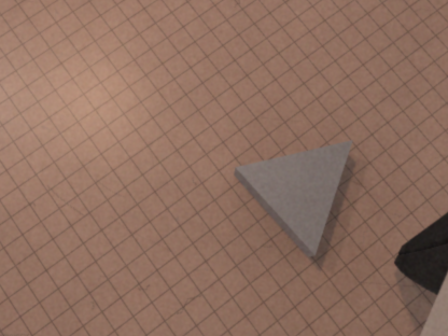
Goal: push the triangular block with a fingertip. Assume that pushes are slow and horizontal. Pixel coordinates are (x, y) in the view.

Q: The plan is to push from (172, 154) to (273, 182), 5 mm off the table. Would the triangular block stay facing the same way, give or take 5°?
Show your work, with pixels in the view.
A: In the view, it goes mostly right.
The center of mass is at (297, 189).
The push's line passes through the center of mass.
Pushing right, through the center of mass, slides it with almost no turn.
Answer: Yes.
